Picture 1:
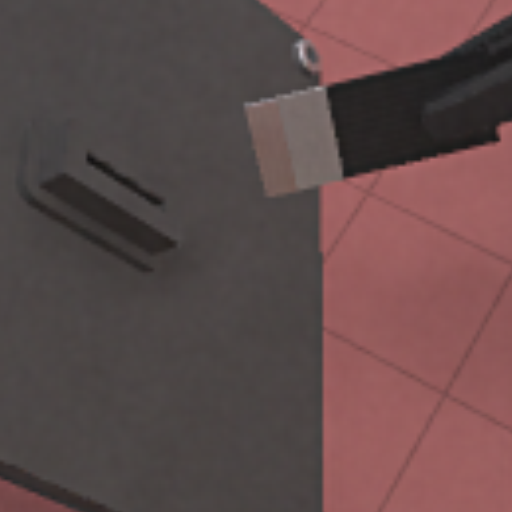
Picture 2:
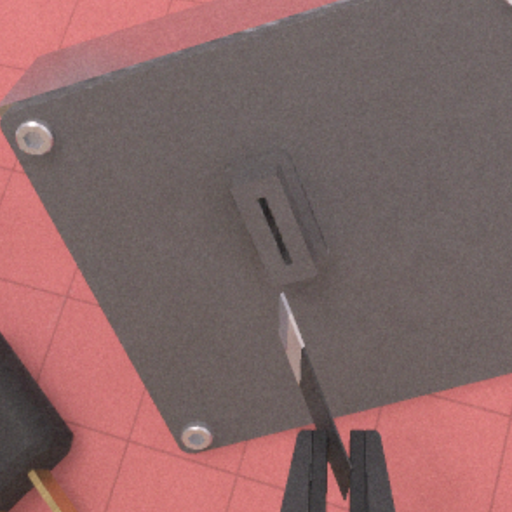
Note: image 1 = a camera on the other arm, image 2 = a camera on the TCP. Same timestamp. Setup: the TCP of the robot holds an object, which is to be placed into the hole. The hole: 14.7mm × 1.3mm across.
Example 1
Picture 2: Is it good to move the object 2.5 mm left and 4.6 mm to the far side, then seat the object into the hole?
Not yet. That move goes the wrong way. Swing the object's back end 25° left and 24° to the near side, pivoting on its tip. Twist it 17° counterclockwise, as seen from its back end. Shift the object 2.5 mm left and 4.6 mm to the near side. Then guide it straight in.

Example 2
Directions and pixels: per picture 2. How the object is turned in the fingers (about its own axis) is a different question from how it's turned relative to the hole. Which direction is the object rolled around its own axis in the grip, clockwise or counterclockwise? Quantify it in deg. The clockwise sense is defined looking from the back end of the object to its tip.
4° clockwise
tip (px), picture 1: (255, 152)
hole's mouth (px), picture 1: (127, 181)
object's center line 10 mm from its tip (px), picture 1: (334, 133)
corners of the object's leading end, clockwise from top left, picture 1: (244, 105), (244, 107), (267, 198), (266, 195)
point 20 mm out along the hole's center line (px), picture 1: (246, 127)
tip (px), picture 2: (281, 314)
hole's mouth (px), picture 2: (275, 233)
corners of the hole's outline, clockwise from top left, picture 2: (257, 200), (264, 198), (292, 264), (286, 266)
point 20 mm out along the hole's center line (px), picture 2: (267, 300)
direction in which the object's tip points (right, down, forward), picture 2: [-0.38, -0.75, 0.54]
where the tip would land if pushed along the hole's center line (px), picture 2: (286, 256)
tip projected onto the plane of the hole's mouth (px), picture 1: (155, 197)
